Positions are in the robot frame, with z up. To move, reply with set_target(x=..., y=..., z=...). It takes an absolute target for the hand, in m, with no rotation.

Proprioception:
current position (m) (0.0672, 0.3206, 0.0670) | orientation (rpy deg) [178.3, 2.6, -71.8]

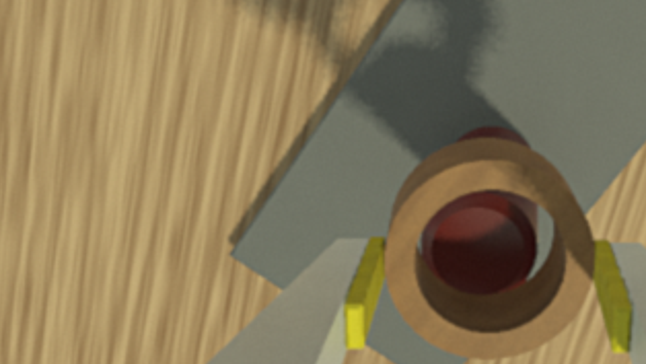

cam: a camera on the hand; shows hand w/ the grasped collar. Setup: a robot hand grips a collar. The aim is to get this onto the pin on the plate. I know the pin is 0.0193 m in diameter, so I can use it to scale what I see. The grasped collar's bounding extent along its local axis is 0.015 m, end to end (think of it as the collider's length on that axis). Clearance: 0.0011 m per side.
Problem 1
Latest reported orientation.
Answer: [178.3, 2.6, -71.8]
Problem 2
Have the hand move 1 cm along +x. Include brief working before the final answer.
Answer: Now at (0.0672, 0.3206, 0.0670)
Move by (0.0100, 0.0000, 0.0000)
x: 0.0672 + 0.0100 = 0.0772
y: 0.3206 + 0.0000 = 0.3206
z: 0.0670 + 0.0000 = 0.0670
Answer: set_target(x=0.0772, y=0.3206, z=0.0670)
